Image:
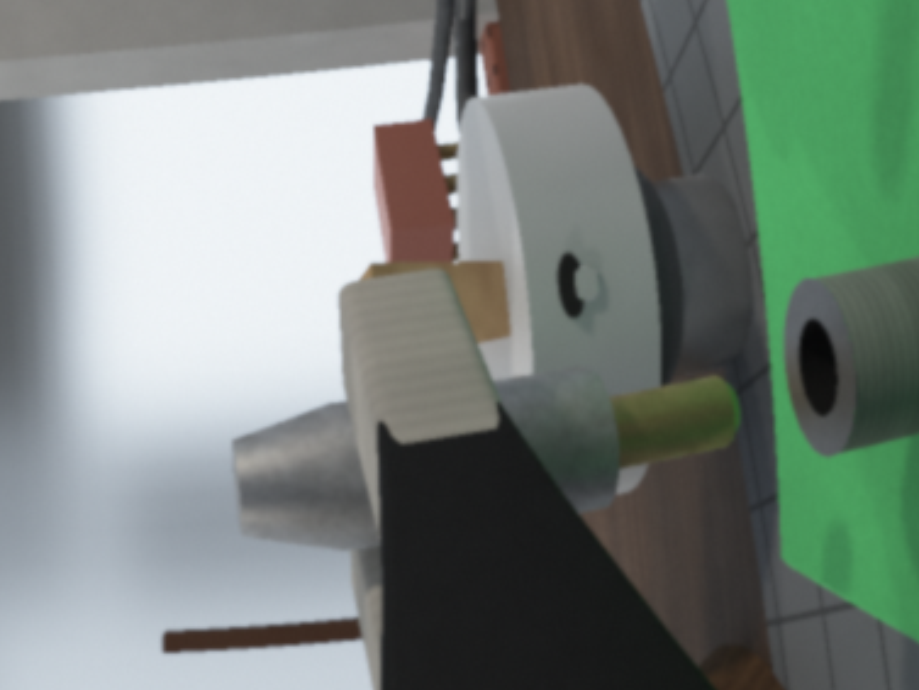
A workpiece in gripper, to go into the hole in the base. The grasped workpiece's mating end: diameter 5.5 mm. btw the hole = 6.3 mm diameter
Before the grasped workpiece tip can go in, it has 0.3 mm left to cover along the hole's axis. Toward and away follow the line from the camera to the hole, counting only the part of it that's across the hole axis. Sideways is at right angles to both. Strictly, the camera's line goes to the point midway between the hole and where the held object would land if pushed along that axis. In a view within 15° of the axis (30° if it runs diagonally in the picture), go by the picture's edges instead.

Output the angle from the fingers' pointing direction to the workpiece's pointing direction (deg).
88.7
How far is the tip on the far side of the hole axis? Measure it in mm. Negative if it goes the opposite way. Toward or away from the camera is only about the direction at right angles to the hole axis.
17.7
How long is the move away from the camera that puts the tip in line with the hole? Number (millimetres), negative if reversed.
-17.7
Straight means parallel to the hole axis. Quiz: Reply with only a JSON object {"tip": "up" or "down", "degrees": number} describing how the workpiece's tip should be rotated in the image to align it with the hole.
{"tip": "down", "degrees": 1.5}
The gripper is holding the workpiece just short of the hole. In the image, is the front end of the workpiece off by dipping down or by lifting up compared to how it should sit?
up
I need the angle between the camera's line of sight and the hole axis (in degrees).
67.3
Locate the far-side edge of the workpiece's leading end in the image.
(719, 411)
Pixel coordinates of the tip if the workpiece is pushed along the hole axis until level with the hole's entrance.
(733, 408)
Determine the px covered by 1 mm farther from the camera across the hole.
6.1
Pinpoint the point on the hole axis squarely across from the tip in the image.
(813, 368)
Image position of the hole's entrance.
(818, 367)
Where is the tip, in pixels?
(728, 409)
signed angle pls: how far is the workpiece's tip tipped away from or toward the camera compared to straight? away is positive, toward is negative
+5.4°
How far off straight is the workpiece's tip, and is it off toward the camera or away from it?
5.4°, away from the camera
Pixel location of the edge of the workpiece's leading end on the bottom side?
(732, 433)
